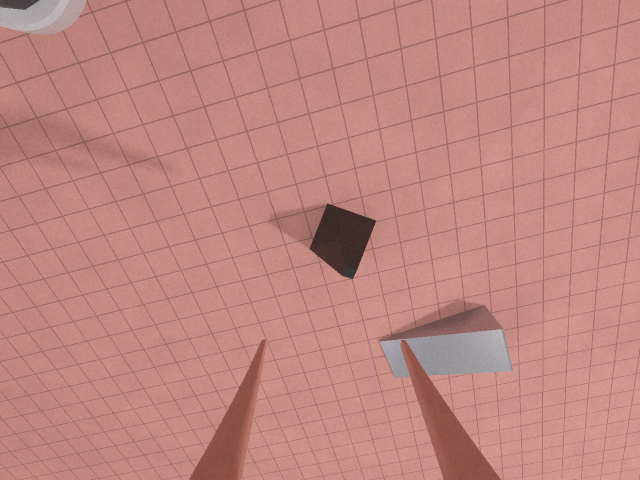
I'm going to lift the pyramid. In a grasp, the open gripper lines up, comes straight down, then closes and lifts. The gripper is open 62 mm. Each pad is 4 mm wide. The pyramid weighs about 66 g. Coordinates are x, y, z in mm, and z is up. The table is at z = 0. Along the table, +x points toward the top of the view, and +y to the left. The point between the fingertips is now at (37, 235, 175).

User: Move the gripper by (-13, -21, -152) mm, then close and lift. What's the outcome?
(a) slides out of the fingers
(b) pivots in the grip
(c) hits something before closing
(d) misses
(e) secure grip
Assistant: e

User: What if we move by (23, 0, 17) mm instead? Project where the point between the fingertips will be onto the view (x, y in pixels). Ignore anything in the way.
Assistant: (337, 326)

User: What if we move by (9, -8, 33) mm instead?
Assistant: (360, 385)
